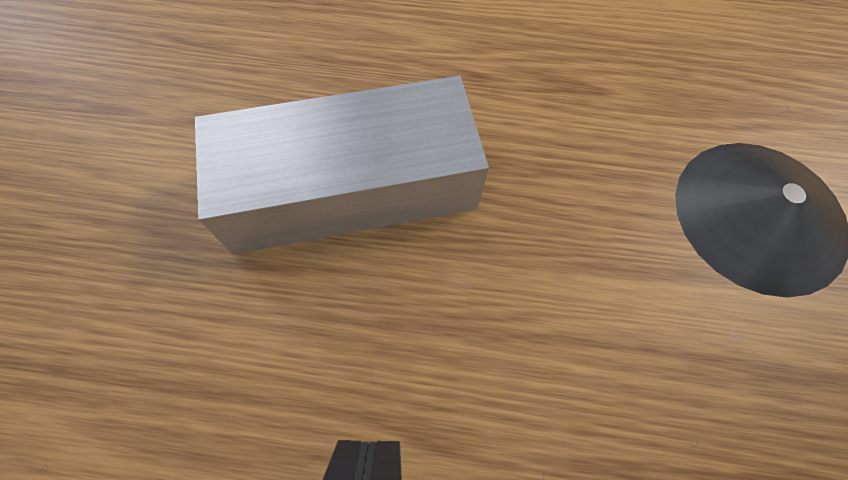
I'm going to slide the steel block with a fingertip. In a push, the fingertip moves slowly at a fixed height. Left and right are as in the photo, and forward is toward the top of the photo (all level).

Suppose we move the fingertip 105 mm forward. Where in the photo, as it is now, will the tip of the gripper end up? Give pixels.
[382, 129]

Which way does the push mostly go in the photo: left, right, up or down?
up

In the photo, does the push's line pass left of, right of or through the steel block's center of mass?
Right of it

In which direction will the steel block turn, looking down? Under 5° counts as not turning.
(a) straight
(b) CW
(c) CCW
c

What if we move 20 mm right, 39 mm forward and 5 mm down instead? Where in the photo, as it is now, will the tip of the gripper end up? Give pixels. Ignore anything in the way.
[439, 317]

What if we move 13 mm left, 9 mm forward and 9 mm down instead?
[329, 419]

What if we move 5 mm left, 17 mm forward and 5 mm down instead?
[356, 390]

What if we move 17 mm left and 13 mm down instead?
[315, 454]
